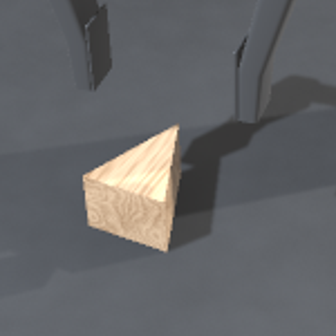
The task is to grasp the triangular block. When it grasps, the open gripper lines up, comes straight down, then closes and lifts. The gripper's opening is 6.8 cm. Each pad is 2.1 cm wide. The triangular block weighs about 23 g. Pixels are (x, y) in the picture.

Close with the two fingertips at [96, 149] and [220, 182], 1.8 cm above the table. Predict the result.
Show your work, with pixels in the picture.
Way in: clear.
The fingers overlap it by 1.3 cm from their tips.
Width at the pads: 2.2 cm
Once gripped, the pads press on it about 20° from head-on.
Weight: about 23 g
Center of mass: [144, 191], 1.7 cm horizontally from the middle of where it's gripped
The pads can hold that.
Answer: It's held firmly, and lifts cleanly.
